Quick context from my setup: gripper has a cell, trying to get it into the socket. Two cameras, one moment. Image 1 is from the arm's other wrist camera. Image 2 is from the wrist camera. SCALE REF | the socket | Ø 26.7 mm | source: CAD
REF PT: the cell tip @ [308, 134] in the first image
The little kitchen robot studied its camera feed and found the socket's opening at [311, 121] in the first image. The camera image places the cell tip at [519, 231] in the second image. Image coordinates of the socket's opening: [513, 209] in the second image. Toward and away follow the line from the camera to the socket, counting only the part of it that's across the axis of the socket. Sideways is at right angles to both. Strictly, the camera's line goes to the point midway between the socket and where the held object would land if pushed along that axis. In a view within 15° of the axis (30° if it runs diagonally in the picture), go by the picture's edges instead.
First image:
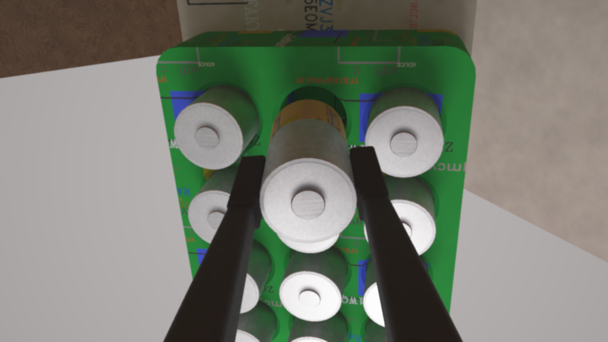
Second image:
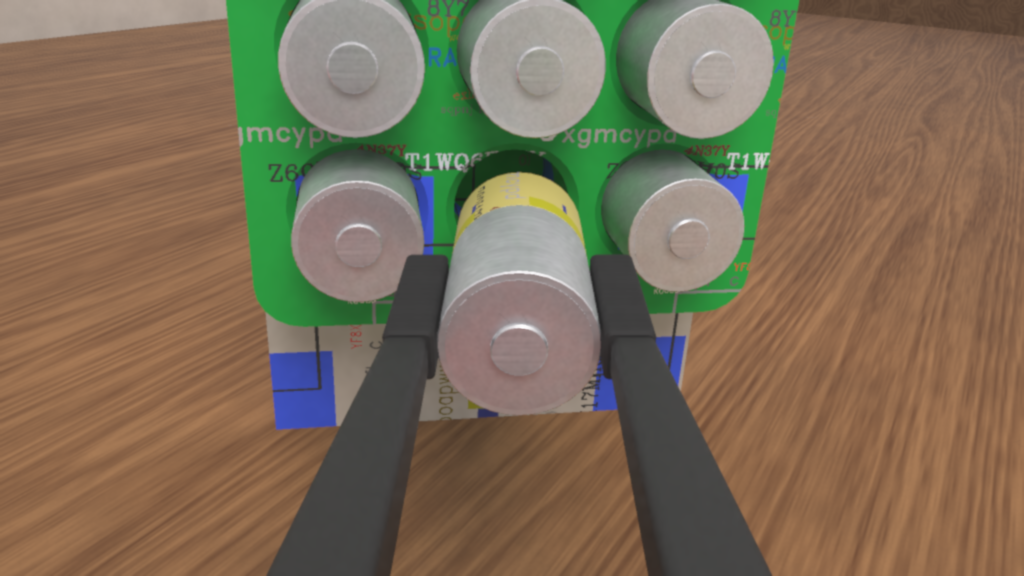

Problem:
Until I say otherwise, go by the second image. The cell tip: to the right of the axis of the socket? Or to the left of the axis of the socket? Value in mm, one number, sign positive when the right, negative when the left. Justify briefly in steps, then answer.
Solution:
Tip at [519, 231], socket at [513, 209]
Gap along the axis ≈ 13.5 mm
Pushed straight in, it lands at [508, 209]
Its miss has a component of 4.2 px to the left
Scale that way ≈ 4.42 px/mm
Offset = 4.2 / 4.42 = 1.0 mm
Answer: -1.0

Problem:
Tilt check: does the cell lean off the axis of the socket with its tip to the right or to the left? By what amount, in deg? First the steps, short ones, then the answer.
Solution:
Tip at [519, 231]
50 mm back along its center line: [519, 347]
If it were straight, that would be at [574, 346]
The difference has a component of 50.2 px to the left
At about 6.34 px/mm, that's 50.2 / 6.34 = 7.9 mm
Its back end leans asin(7.9 / 50) = 9° that way, so its tip points to the right
Answer: Right, 9°

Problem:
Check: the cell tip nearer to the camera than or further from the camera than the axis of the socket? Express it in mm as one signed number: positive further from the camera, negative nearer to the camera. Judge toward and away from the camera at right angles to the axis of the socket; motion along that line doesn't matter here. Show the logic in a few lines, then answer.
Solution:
The second image: tip at [519, 231], socket at [513, 209]
The first image: tip at [308, 134], socket at [311, 121]
Let g be the gap along the axis, d the offset away from the second image's camera, and s the offset to the right in the second image
s ≈ -1.0 mm
In the second image it looks 4.7 mm out along the axis: 0.38 g + 0.92 d + 0.01 s = 4.7
In the first image it looks 4.7 mm out along the axis: 0.38 g - 0.54 d + 0.75 s = 4.7
Solving: g = 13.6 mm, d = -0.5 mm
Answer: -0.5

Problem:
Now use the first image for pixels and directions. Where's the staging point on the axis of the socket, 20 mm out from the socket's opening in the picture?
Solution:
[301, 141]

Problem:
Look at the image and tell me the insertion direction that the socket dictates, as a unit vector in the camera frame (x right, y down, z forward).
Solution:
[0.18, -0.44, 0.88]

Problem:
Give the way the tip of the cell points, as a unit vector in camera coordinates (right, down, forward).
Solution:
[0.00, -0.43, 0.90]

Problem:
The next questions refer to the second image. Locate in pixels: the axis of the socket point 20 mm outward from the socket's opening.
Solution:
[530, 242]

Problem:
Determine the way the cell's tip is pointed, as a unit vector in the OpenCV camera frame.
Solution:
[0.00, -0.43, 0.90]

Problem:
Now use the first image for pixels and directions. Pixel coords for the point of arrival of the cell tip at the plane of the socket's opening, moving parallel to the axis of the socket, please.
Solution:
[314, 121]
